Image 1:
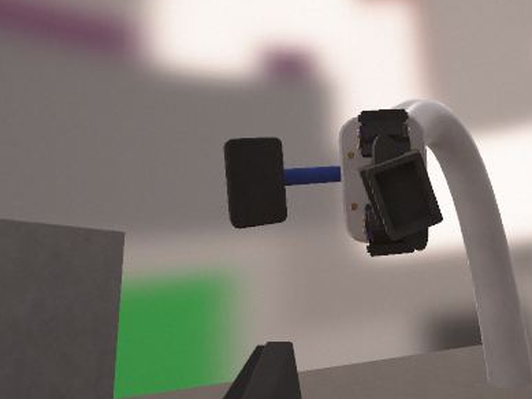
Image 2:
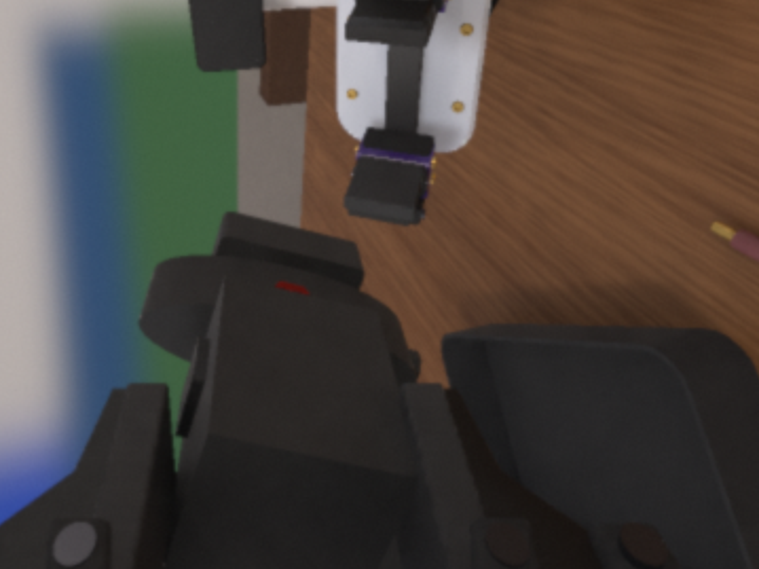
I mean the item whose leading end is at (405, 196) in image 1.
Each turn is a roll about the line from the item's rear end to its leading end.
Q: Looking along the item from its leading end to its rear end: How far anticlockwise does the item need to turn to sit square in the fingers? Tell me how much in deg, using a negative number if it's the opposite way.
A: -16
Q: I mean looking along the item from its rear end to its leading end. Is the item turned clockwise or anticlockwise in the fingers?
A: clockwise
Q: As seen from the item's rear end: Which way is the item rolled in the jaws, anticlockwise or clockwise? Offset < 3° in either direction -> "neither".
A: clockwise
